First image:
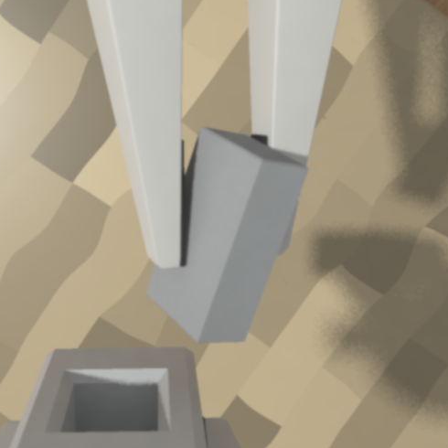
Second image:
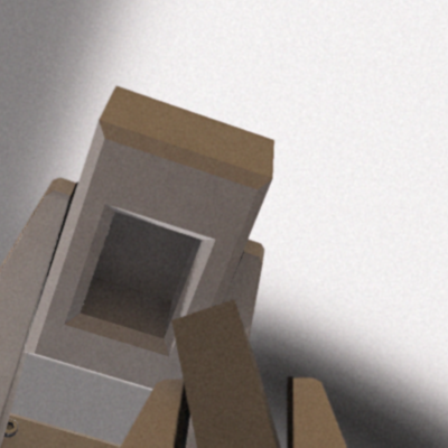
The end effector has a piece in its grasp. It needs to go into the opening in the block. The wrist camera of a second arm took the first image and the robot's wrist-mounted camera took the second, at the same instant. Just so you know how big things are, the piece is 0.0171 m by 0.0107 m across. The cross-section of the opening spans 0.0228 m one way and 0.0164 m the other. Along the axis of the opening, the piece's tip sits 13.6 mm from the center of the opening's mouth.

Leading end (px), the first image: [193, 318]
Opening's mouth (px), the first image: [112, 397]
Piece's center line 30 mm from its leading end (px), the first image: [247, 163]
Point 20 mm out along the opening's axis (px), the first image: [109, 289]
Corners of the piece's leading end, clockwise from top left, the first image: [145, 294], [190, 295], [244, 343], [197, 344]
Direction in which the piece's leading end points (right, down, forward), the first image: [-0.29, 0.92, 0.25]
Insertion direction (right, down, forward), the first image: [0.02, 0.99, 0.13]
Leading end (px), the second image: [215, 341]
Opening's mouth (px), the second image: [138, 282]
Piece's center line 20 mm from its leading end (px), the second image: [239, 440]
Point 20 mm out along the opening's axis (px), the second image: [119, 350]
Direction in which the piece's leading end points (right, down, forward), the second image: [-0.25, -0.56, 0.79]
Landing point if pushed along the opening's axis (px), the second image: [220, 296]
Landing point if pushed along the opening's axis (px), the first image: [194, 390]

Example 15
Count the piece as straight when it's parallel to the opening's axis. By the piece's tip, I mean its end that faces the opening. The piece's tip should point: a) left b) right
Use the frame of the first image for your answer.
b

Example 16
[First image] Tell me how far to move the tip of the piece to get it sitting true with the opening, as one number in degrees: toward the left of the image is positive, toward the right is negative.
-18°

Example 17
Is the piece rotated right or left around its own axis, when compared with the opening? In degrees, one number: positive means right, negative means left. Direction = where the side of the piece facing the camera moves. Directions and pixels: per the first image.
34

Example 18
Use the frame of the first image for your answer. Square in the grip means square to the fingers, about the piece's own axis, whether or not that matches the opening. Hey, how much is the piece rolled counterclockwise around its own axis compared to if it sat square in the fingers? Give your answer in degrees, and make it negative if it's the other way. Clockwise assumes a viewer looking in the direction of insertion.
11

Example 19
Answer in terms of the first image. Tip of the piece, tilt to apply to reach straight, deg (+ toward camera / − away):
7°

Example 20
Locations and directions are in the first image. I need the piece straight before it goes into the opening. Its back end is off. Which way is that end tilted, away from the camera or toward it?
Toward the camera.

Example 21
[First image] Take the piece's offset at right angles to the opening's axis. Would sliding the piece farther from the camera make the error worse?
Yes

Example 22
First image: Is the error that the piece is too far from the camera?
Yes
